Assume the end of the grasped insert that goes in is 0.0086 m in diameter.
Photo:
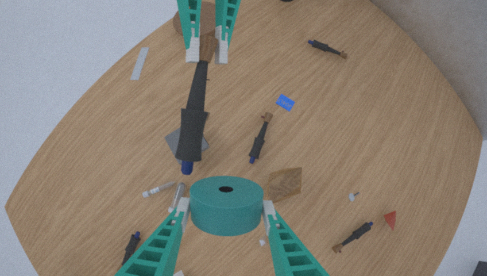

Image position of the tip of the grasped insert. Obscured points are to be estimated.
(186, 173)
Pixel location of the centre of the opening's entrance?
(225, 189)
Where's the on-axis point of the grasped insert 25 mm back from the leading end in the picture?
(190, 139)
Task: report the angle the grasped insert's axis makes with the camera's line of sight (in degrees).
72
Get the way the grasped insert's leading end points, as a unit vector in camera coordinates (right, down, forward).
[-0.16, 0.98, 0.12]
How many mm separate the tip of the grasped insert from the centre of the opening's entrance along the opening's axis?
1.8 mm
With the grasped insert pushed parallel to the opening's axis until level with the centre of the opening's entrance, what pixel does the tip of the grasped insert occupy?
(186, 175)
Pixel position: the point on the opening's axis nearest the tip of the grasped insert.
(226, 186)
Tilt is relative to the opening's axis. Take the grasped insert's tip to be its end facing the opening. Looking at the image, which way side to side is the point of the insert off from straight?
Left
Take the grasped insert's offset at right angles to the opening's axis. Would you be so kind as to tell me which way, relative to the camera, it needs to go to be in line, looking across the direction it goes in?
Toward the camera
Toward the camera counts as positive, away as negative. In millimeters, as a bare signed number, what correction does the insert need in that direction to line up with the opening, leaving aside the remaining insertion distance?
22.2
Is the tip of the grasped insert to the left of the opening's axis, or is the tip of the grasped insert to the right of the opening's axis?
Left
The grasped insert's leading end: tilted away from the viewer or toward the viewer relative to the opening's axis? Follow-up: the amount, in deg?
3° toward
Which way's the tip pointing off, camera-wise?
Toward the camera.
